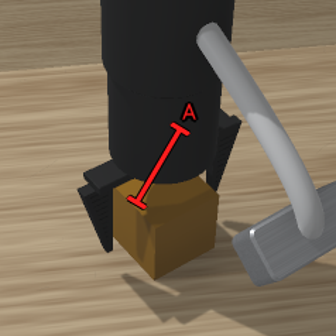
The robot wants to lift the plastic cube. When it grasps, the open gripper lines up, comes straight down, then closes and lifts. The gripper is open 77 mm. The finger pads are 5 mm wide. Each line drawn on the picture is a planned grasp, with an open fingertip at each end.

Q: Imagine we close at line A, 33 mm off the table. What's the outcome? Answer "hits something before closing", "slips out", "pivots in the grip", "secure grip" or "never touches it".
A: hits something before closing
